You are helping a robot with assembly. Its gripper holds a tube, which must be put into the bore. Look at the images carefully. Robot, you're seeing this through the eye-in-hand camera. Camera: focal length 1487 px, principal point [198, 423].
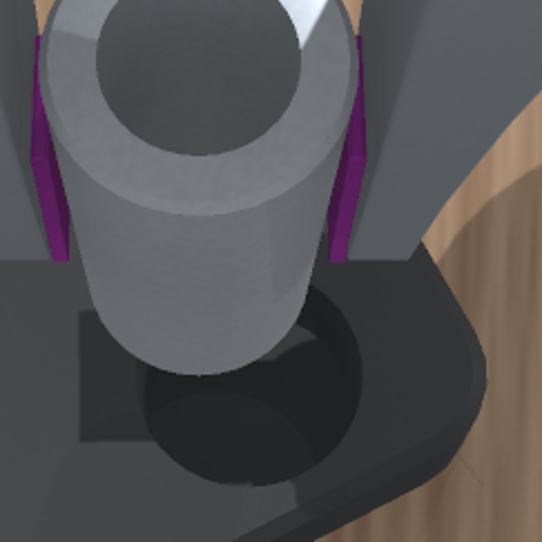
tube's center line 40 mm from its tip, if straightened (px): [169, 98]
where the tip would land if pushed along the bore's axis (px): [213, 354]

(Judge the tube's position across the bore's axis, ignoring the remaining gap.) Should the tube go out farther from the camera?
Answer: No

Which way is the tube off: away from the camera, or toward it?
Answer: away
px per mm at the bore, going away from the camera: 7.7
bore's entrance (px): [248, 374]
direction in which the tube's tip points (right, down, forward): [0.00, 0.20, 0.98]
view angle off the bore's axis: 15.0°

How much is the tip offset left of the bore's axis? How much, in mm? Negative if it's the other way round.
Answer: 4

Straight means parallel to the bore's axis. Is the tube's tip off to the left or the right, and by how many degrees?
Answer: The left, 3.0°

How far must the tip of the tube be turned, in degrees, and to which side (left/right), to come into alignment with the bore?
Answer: 3.0 degrees, right
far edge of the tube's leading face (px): [185, 163]
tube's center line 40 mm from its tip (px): [198, 110]
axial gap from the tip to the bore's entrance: 34 mm

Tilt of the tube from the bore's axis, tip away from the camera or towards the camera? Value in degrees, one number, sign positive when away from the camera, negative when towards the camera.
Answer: 1.9
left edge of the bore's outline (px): [135, 390]
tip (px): [198, 267]
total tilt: 3.6°
